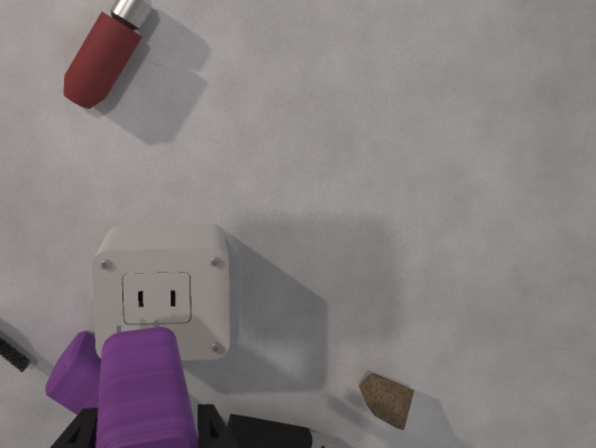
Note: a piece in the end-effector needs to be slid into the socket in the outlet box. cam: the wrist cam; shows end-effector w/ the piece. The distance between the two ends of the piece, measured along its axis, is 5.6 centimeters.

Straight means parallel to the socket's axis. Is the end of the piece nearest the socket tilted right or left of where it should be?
left
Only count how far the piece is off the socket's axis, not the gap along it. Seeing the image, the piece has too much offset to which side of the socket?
The left
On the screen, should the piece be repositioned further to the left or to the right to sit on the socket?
It should be repositioned further to the right.
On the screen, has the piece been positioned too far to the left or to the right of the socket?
It has been positioned too far to the left.
